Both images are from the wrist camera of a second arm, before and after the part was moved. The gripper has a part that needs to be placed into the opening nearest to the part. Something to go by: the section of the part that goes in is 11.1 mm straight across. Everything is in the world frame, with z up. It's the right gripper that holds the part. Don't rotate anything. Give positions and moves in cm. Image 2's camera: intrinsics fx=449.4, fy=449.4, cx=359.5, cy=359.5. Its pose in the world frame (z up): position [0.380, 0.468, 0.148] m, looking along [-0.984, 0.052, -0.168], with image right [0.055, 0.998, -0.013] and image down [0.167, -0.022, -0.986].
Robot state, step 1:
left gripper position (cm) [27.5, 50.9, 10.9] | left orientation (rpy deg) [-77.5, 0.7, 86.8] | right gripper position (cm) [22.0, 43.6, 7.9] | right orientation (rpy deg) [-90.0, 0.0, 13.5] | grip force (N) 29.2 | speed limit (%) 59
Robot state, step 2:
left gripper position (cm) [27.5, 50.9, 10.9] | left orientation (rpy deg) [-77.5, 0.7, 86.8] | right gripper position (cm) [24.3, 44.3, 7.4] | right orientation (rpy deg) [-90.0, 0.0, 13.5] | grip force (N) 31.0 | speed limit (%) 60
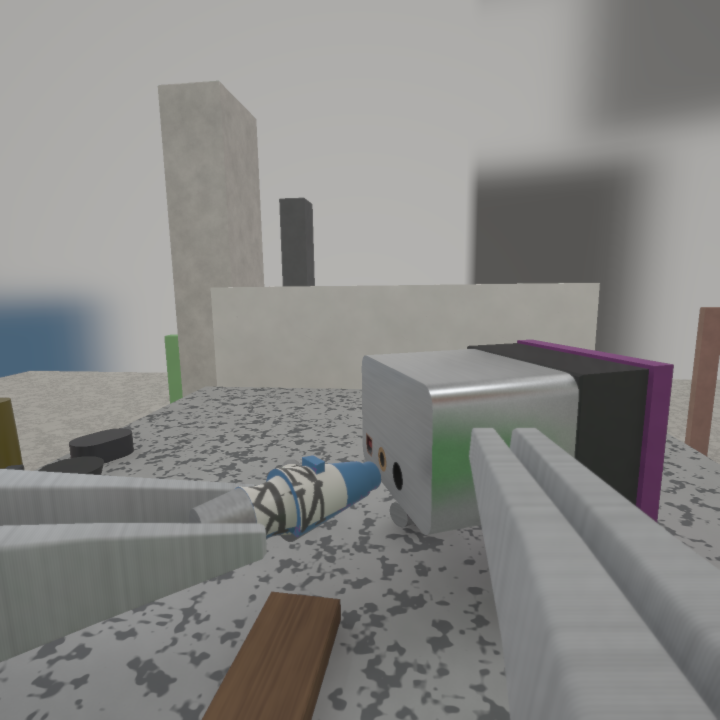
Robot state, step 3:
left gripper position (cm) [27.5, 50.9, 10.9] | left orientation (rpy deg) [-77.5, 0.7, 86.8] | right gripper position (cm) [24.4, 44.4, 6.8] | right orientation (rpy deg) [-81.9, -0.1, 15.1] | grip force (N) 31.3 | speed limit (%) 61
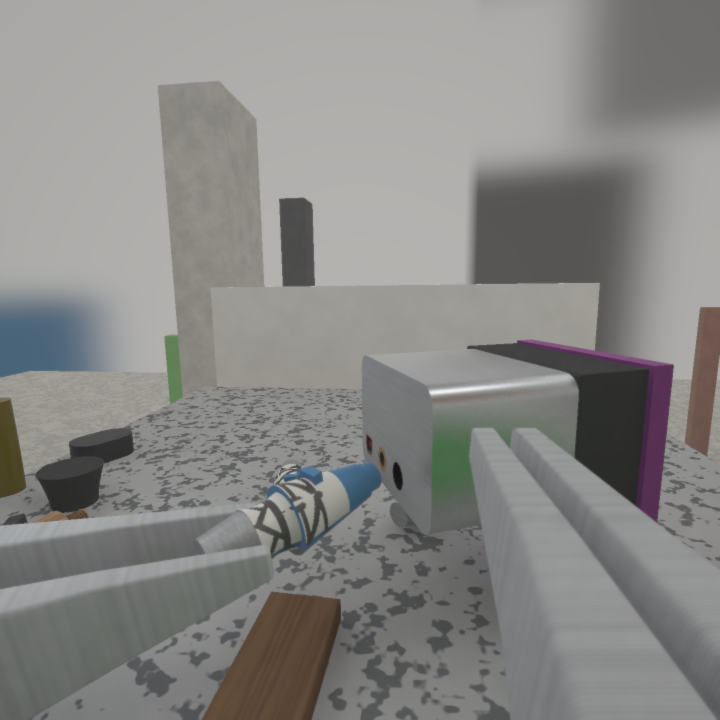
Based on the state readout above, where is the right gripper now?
[24.4, 44.4, 6.8]
